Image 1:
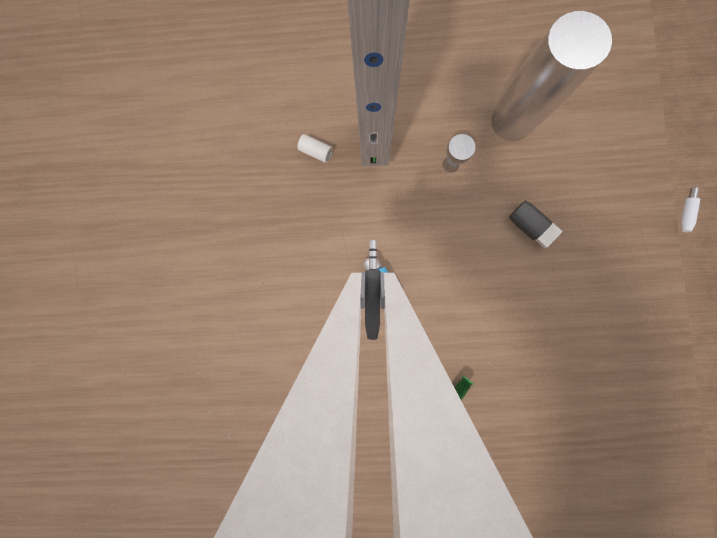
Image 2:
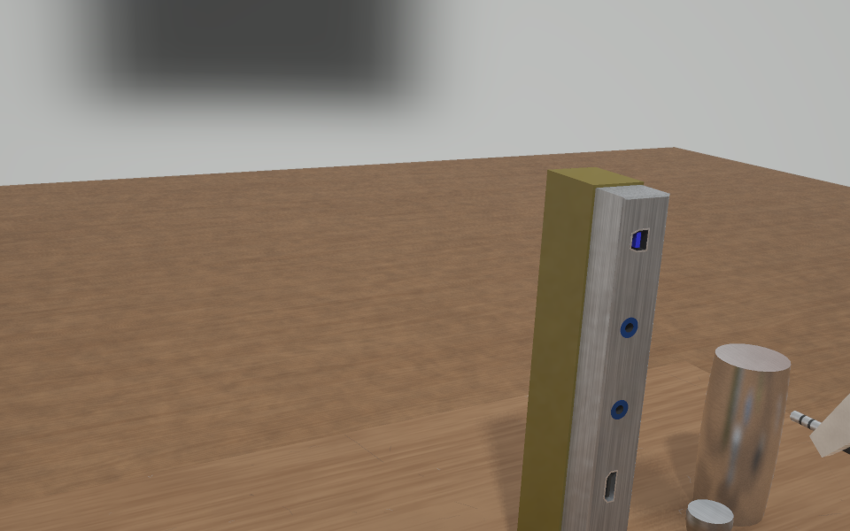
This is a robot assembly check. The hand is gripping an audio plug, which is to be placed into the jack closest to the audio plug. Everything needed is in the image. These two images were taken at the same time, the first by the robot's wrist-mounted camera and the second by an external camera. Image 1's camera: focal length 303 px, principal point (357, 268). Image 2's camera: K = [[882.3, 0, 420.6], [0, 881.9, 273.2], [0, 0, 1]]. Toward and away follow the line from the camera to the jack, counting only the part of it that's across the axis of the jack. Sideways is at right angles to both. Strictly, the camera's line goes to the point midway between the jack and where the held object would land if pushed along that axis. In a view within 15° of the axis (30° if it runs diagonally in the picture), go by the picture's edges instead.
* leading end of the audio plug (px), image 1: (373, 240)
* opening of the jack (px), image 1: (373, 59)
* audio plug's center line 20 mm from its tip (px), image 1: (372, 283)
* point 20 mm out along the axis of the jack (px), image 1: (373, 100)
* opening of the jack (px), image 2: (629, 327)
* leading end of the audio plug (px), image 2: (792, 415)
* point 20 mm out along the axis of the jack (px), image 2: (661, 344)
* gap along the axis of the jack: 86.4 mm
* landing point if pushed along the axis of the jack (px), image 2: (628, 327)
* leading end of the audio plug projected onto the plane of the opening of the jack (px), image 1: (372, 59)
